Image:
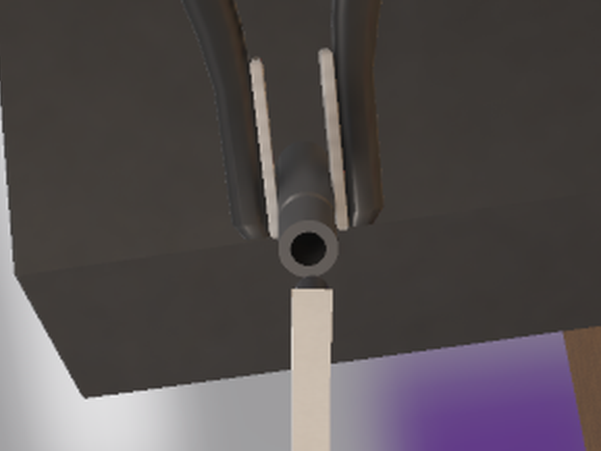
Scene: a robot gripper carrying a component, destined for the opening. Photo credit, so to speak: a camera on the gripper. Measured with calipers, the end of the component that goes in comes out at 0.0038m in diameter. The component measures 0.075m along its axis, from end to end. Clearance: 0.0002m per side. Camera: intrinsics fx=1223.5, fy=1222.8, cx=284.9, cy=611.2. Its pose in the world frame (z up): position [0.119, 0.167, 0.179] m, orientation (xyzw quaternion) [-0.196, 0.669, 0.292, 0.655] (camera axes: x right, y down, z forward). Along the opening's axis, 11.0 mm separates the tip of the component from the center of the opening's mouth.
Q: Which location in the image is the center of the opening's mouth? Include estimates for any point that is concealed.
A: (308, 249)
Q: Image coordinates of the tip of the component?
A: (312, 290)
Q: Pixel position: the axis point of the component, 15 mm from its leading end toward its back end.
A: (311, 360)
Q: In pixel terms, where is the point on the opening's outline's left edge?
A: (290, 250)
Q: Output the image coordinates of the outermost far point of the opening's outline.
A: (309, 266)
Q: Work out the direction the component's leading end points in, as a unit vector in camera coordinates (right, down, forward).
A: [0.02, -0.67, 0.74]
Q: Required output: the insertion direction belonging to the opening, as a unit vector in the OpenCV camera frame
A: [-0.01, -0.65, 0.76]
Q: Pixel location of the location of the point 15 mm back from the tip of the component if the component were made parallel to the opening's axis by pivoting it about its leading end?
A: (316, 356)
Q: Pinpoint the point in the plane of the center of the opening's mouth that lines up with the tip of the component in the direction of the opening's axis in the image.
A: (309, 248)
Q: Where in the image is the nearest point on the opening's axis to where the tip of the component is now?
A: (310, 291)
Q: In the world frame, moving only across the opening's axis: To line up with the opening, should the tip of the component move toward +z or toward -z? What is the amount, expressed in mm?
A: 0.1 mm +z
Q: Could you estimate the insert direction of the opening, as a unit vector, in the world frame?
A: [1.00, 0.00, -0.06]
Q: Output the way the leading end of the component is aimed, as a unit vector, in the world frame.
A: [1.00, -0.02, -0.09]
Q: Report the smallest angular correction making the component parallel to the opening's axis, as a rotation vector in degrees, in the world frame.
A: [0, -2, 1]
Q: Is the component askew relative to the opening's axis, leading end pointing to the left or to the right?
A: Right
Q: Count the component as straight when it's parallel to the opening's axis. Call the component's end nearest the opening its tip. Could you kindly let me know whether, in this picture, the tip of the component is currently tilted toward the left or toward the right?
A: The tip is tilted toward the right.
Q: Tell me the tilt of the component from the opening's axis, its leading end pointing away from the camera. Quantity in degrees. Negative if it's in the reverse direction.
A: -1
